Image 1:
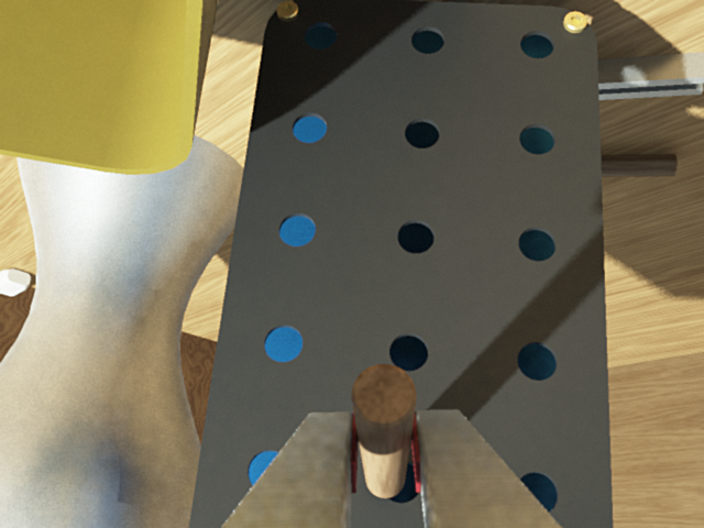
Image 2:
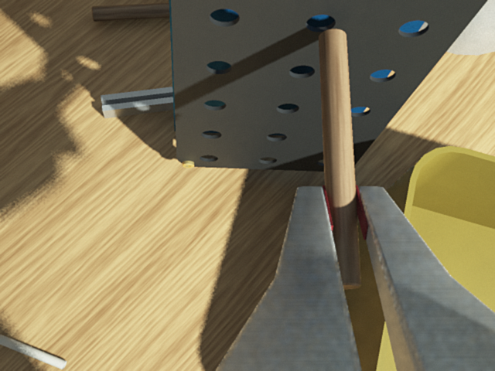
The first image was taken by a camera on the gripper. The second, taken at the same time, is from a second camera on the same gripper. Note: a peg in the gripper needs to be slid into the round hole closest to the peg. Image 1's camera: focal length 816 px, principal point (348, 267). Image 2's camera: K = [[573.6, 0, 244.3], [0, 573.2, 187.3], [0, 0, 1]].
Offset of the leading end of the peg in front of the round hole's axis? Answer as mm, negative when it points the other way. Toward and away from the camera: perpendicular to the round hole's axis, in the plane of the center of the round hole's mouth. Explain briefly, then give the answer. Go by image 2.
Tip at (332, 35), round hole at (320, 23)
Gap along the axis ≈ 3.8 mm
Pushed straight in, it lands at (331, 24)
Its miss has a component of 1.6 px away from the viewer
Scale that way ≈ 1.99 px/mm
Offset = 1.6 / 1.99 = 0.8 mm
=> -0.8
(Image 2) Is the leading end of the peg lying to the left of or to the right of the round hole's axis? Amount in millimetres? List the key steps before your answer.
Tip at (332, 35), round hole at (320, 23)
Gap along the axis ≈ 3.8 mm
Pushed straight in, it lands at (331, 24)
Its miss has a component of 11.0 px to the right
Scale that way ≈ 3.5 px/mm
Offset = 11.0 / 3.5 = 3.1 mm
=> 3.1 mm right
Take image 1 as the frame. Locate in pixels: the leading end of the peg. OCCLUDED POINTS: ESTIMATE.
(385, 478)
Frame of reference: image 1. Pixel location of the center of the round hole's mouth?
(401, 481)
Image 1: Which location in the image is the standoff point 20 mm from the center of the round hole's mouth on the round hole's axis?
(402, 467)
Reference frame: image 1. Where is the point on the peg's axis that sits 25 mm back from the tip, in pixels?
(384, 458)
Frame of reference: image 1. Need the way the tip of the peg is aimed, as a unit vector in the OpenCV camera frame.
[0.04, 0.38, 0.92]
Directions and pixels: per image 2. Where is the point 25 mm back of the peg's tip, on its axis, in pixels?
(336, 114)
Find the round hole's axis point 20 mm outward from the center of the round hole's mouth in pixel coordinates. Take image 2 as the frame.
(323, 85)
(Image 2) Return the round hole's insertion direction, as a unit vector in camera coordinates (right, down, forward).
[0.00, -0.95, 0.31]
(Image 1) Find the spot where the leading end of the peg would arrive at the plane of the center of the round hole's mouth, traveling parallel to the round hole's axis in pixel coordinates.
(385, 480)
